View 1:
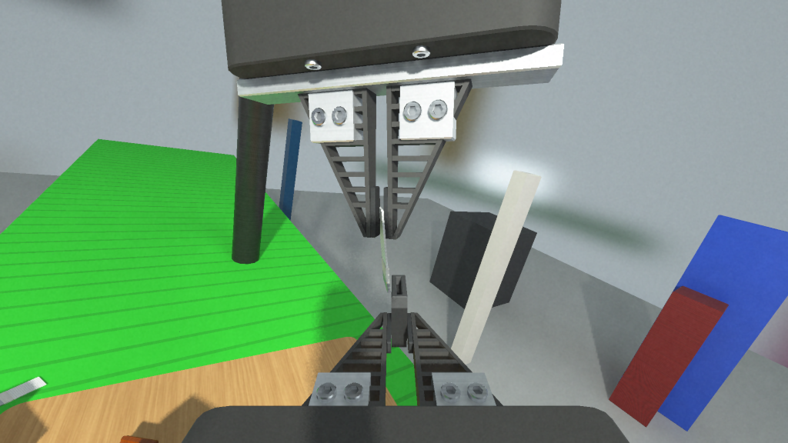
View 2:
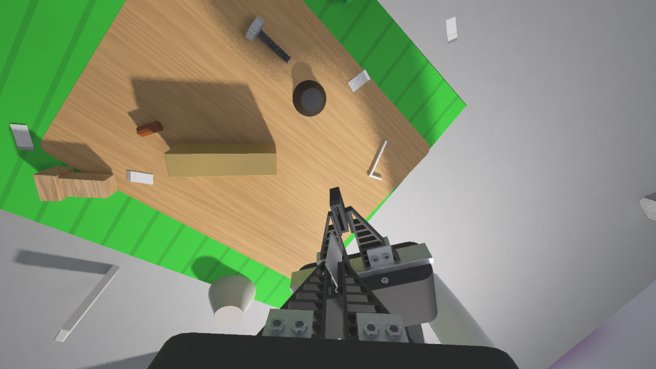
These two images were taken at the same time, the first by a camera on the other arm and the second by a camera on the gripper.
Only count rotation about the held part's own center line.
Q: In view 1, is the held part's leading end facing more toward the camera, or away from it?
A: Away
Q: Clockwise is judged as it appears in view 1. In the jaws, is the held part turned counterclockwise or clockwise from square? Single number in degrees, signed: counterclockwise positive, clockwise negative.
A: +26
